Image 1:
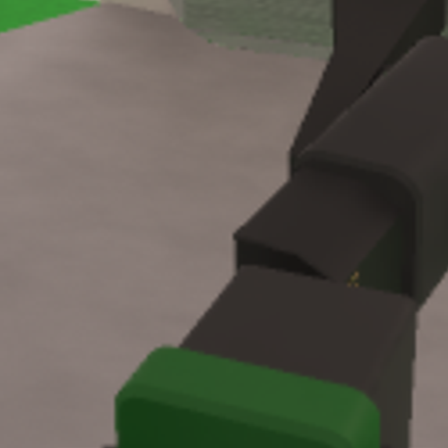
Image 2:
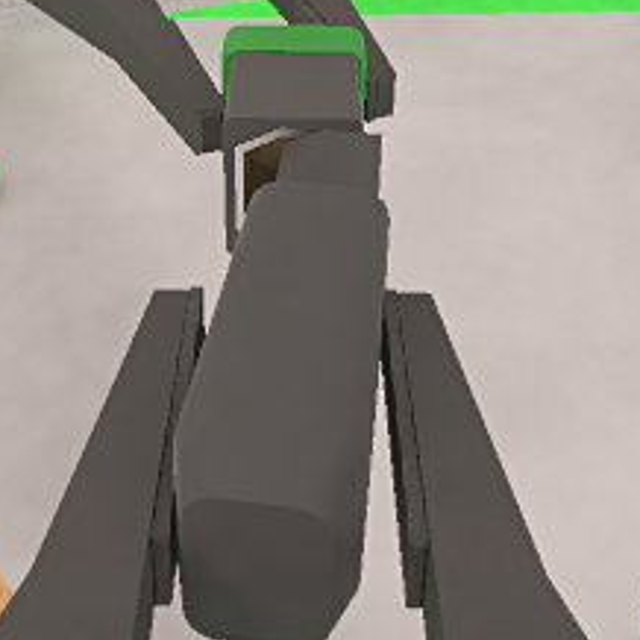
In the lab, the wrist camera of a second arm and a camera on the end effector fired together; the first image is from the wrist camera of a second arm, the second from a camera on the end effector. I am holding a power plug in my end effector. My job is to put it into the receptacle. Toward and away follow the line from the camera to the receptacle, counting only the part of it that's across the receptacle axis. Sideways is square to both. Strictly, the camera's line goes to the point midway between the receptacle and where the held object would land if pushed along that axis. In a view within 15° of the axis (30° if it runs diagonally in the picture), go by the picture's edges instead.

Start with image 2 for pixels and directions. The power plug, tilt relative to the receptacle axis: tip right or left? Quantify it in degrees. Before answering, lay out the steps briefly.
Tip at (332, 185)
50 mm back along its center line: (270, 503)
If it were straight, that would be at (348, 539)
The difference has a component of 77.3 px left
At about 12.04 px/mm, that's 77.3 / 12.04 = 6.4 mm
Its rear end leans asin(6.4 / 50) = 7° that way, so its tip points right
Final answer: Right, 7°
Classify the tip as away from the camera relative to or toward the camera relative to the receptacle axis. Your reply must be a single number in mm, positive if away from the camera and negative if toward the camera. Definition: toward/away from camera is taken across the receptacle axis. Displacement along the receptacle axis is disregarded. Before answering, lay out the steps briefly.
Image 2: tip at (332, 185), receptacle at (292, 189)
Image 1: tip at (286, 317), receptacle at (323, 378)
Let g be the gap along the axis, d the offset away from image 2's camera, and s the offset to the right in image 2
s ≈ 5.3 mm
In image 2 it looks -0.6 mm out along the axis: 0.59 g + 0.81 d - 0.03 s = -0.6
In image 1 it looks 3.2 mm out along the axis: 0.62 g - 0.73 d - 0.29 s = 3.2
Solving: g = 3.8 mm, d = -3.3 mm
Final answer: -3.3
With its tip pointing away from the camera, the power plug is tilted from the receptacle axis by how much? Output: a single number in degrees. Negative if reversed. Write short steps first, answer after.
Tip at (332, 185)
50 mm back along its center line: (270, 503)
If it were straight, that would be at (348, 539)
The difference has a component of 30.7 px toward the camera
At about 8.2 px/mm, that's 30.7 / 8.2 = 3.7 mm
Its rear end leans asin(3.7 / 50) = 4° that way, so its tip points away from the camera
Final answer: 4
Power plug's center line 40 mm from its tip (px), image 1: (434, 147)
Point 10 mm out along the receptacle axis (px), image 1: (353, 325)
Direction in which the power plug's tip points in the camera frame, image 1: [-0.49, 0.40, -0.78]
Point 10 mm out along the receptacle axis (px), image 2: (291, 238)
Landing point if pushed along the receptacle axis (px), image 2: (331, 168)
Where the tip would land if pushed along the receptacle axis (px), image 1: (273, 337)
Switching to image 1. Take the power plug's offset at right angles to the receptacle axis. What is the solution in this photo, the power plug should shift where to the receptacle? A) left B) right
B
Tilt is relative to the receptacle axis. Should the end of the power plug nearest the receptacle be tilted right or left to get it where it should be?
right
